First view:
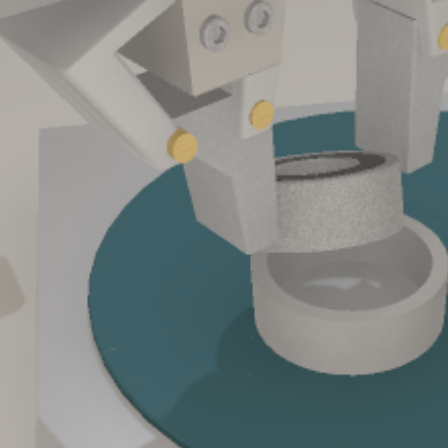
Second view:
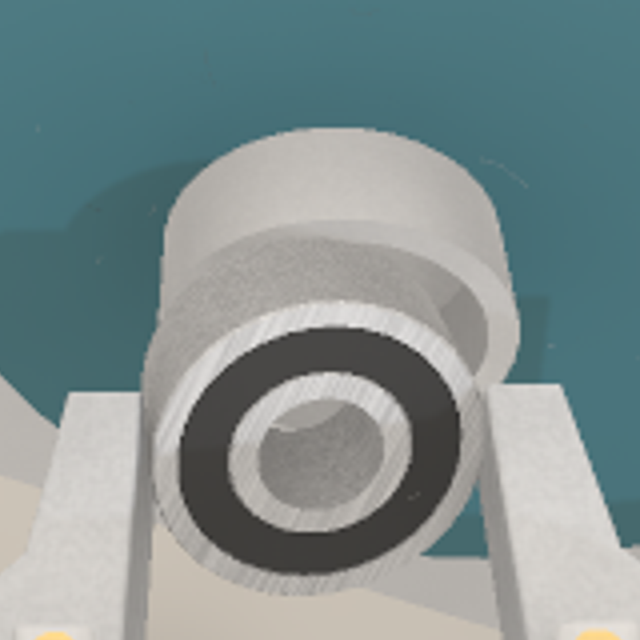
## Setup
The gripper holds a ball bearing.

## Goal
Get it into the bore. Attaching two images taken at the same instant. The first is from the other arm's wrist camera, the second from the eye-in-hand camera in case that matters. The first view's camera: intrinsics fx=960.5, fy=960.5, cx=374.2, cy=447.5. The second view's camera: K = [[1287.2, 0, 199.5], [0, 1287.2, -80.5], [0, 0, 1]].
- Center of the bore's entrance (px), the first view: (349, 259)
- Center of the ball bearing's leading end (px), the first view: (320, 230)
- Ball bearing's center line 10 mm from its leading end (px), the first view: (315, 179)
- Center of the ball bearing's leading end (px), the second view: (297, 378)
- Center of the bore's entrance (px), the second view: (336, 343)
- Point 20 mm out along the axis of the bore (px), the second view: (347, 511)
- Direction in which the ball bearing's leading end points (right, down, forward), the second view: [-0.11, -0.25, 0.96]
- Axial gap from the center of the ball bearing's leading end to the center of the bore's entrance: 7.1 mm
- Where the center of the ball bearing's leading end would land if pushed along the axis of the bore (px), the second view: (295, 323)
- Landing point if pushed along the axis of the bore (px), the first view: (321, 260)
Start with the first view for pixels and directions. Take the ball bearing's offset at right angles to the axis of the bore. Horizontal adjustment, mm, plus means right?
5.8 mm
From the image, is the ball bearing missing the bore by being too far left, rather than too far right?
Yes
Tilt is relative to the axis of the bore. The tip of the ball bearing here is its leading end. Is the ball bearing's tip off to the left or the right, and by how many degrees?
The right, 6°
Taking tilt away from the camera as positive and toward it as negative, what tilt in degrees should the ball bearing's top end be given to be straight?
-21°
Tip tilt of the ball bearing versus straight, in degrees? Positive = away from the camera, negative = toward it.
-21°
